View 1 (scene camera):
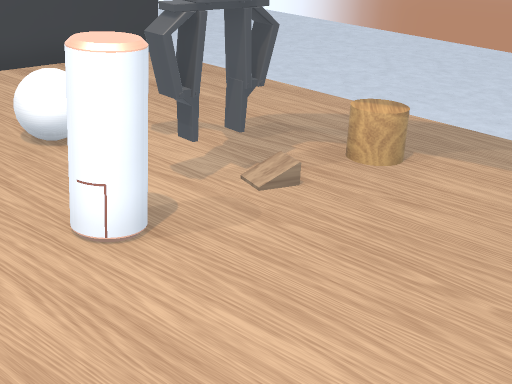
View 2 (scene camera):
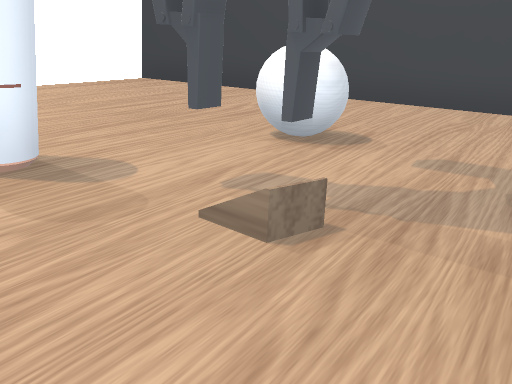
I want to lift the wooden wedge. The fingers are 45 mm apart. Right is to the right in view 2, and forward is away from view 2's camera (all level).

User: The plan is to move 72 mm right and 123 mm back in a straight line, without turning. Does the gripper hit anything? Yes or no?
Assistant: Yes
